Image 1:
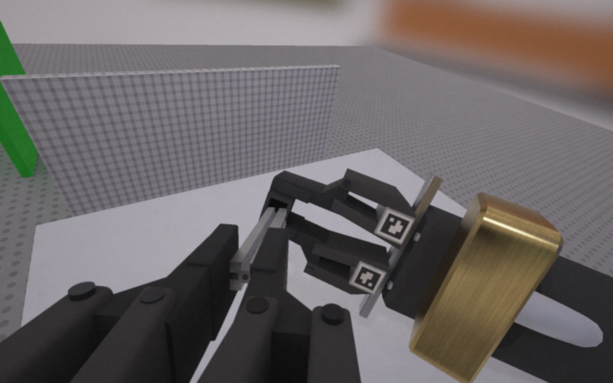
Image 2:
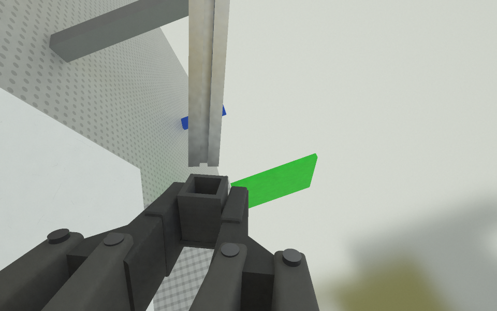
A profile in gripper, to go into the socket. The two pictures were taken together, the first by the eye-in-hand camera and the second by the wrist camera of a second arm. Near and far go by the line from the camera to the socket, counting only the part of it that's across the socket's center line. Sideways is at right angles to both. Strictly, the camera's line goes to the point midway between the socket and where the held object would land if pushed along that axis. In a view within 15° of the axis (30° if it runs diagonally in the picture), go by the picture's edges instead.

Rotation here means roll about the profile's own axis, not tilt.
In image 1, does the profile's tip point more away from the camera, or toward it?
Away
